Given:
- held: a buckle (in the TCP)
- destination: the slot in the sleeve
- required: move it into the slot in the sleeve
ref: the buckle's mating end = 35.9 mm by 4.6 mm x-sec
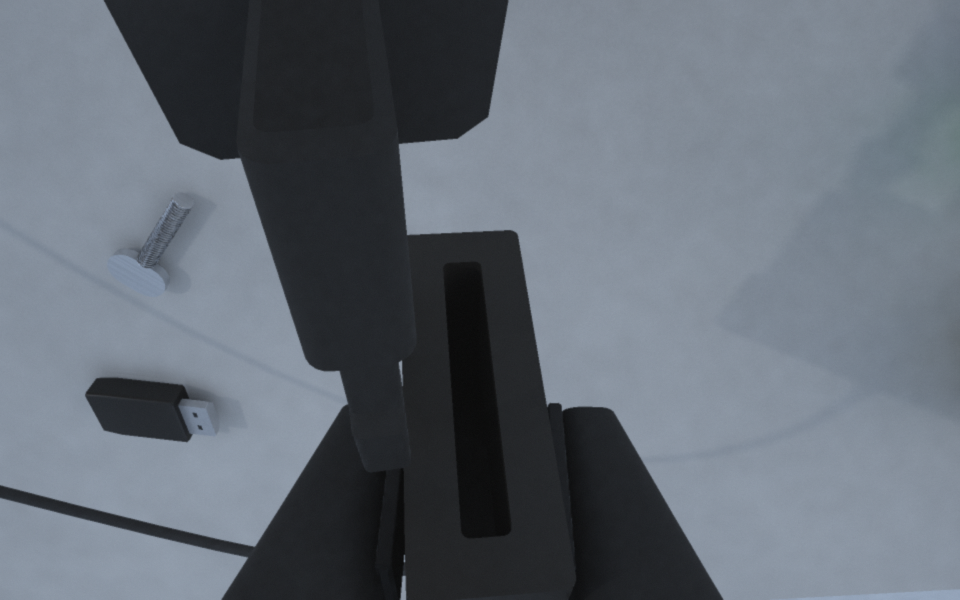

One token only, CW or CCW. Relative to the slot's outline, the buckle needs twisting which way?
CW
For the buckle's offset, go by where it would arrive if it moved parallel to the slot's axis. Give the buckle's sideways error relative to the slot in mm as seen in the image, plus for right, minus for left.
-10 mm
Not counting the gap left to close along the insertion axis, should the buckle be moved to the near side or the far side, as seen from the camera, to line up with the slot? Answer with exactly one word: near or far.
near
